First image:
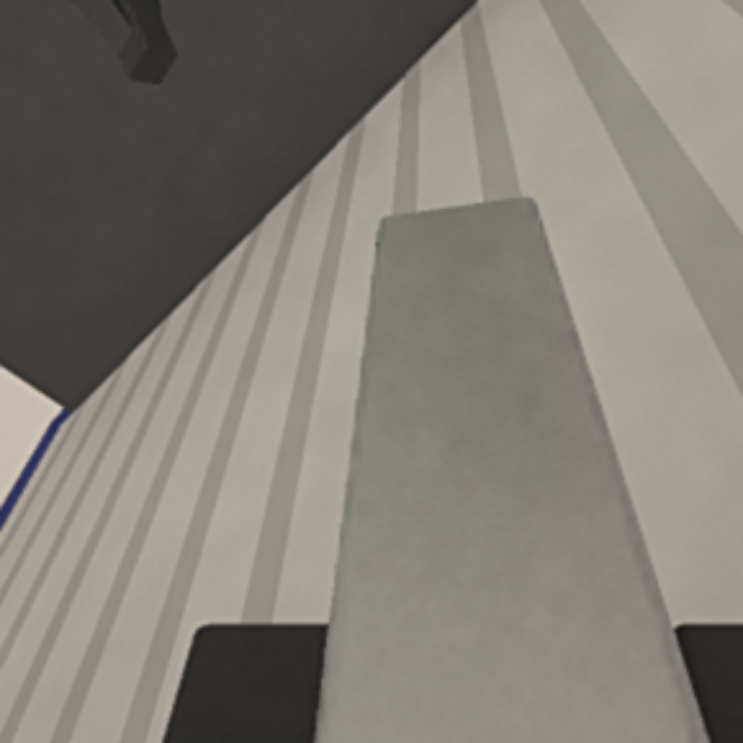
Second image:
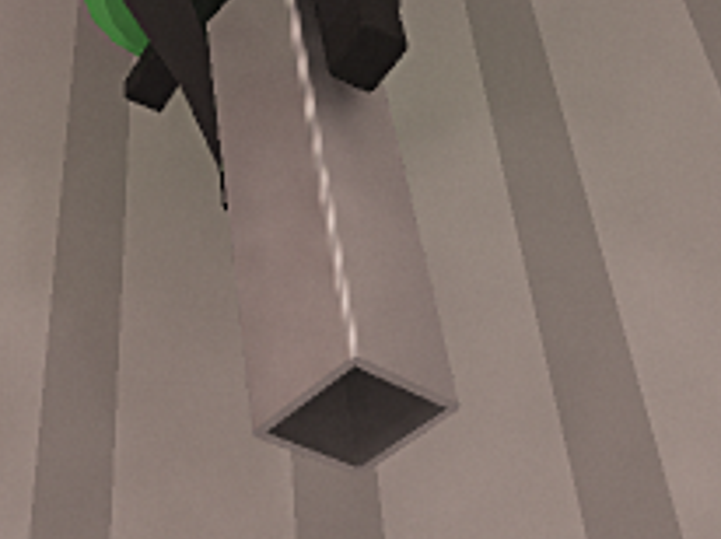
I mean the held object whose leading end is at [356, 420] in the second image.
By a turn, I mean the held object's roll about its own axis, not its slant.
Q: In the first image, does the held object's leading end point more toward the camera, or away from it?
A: Away
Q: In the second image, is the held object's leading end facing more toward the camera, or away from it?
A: Toward
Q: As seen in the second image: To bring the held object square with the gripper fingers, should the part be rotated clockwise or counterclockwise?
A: Counterclockwise
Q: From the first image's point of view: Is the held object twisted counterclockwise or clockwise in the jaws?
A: Counterclockwise
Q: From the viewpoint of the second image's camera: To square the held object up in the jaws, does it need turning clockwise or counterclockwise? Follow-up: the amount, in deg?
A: Counterclockwise, 9°
